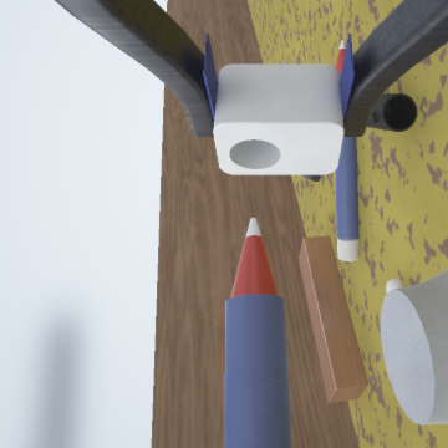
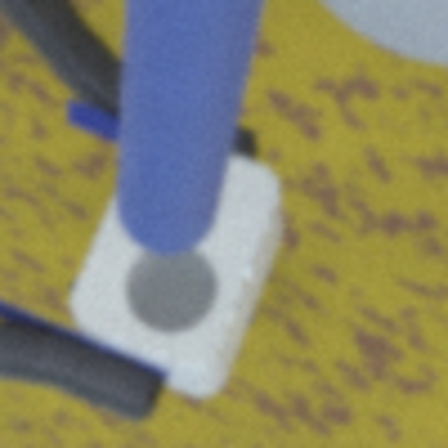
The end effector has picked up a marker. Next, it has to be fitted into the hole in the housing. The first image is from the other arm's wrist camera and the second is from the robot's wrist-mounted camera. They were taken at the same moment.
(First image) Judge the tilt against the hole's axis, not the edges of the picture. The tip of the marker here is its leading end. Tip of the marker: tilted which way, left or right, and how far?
3° to the left
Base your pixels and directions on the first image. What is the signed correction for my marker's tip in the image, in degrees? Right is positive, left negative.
3°
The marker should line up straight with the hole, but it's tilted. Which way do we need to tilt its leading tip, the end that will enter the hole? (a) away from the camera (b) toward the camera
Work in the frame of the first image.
a
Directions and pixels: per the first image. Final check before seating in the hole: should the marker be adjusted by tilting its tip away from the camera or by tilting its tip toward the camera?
It should be adjusted by tilting its tip 6° away from the camera.
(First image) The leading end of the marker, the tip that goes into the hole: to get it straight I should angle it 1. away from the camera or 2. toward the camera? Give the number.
1
